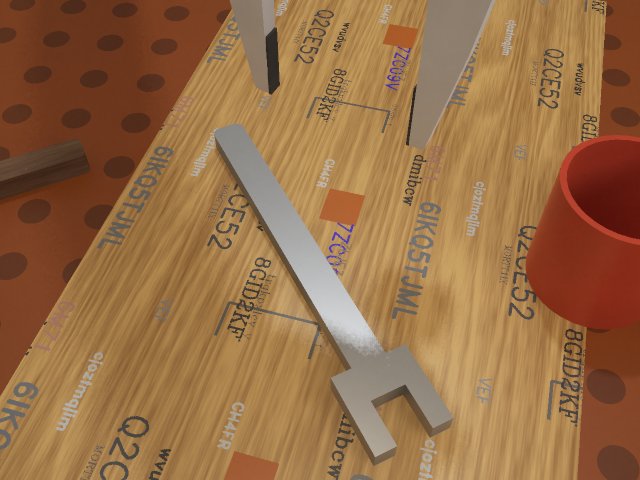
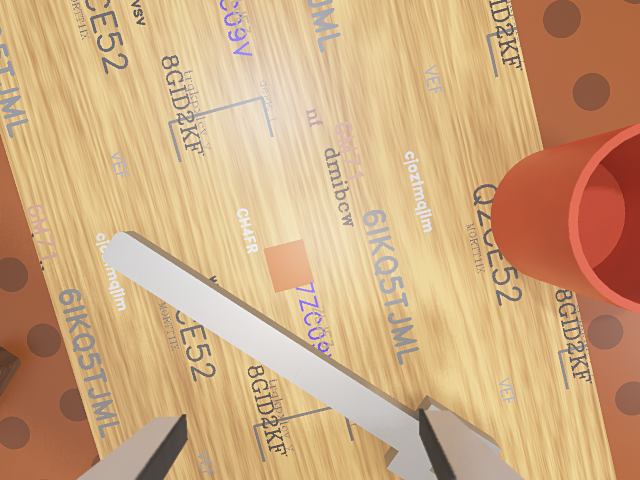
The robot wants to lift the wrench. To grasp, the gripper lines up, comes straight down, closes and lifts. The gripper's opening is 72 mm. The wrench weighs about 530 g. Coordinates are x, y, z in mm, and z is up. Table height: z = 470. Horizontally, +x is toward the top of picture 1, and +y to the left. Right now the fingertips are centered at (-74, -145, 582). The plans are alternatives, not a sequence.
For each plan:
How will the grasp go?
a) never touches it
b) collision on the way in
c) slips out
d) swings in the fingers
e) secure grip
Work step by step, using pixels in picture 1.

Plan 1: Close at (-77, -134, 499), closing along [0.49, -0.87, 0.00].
Open fingertips: (261, 252) and (372, 204)
Their height above the table: 29 mm
Way in: clear.
Between the pads: nothing. They close 17 mm short of it.
Answer: a

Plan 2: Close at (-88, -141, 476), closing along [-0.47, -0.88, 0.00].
Open fingertips: (275, 243) and (384, 291)
Their height above the table: 6 mm
Way in: a finger hits the wrench at (278, 233).
Answer: b
